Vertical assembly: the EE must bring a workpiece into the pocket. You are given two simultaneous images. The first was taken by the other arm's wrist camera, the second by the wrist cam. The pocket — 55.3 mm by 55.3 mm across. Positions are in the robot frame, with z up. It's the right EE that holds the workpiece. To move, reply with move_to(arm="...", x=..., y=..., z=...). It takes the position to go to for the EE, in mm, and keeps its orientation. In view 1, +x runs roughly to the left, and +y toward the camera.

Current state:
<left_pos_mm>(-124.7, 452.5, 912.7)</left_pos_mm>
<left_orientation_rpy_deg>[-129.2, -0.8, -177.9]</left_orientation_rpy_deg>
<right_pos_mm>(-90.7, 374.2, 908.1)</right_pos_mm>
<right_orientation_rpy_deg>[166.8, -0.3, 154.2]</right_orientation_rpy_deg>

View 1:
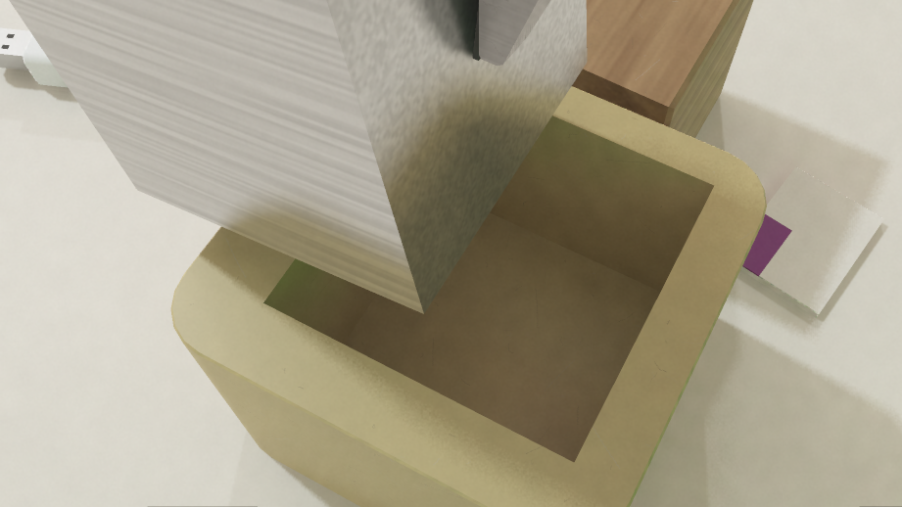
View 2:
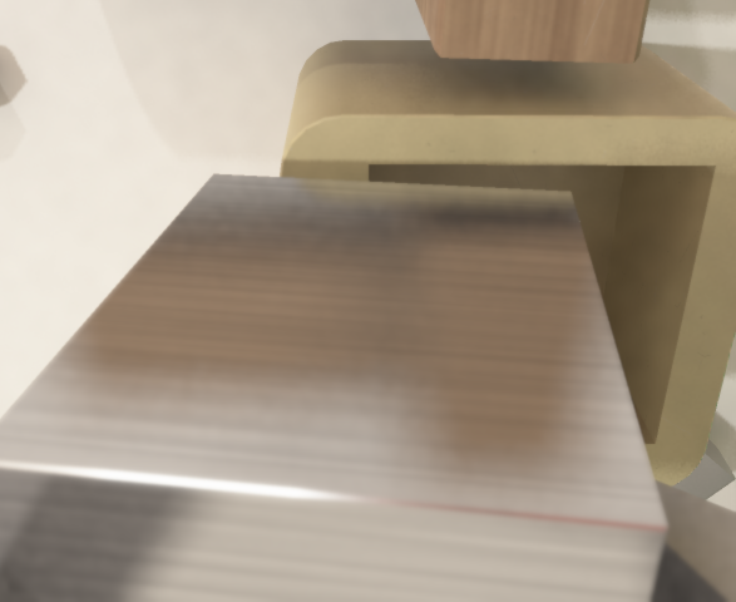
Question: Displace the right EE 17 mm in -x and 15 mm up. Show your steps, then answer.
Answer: Now at (-90.7, 374.2, 908.1)
Move by (-17.0, 0.0, 15.0)
x: -90.7 - 17.0 = -107.7
y: 374.2 + 0.0 = 374.2
z: 908.1 + 15.0 = 923.1
Answer: move_to(arm="right", x=-107.7, y=374.2, z=923.1)
